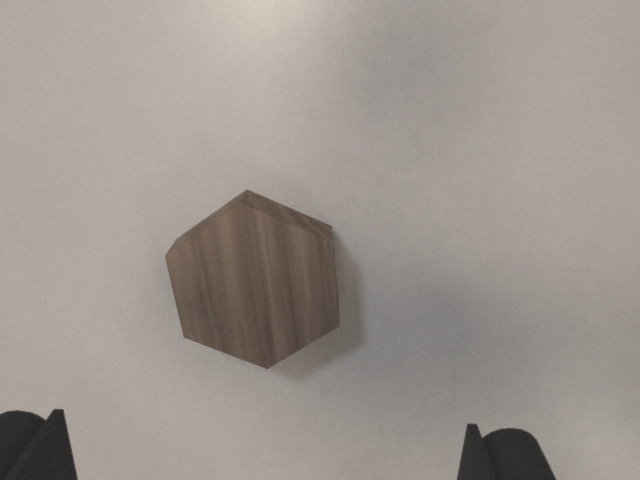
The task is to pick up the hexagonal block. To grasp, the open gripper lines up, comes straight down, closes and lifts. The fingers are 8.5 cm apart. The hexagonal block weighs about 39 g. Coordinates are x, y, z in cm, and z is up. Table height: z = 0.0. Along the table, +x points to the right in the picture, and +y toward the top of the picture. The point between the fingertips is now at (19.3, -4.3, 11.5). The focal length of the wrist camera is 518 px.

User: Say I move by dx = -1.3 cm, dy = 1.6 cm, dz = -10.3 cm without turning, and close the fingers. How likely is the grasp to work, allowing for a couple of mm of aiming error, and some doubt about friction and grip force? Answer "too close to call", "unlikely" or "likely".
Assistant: too close to call
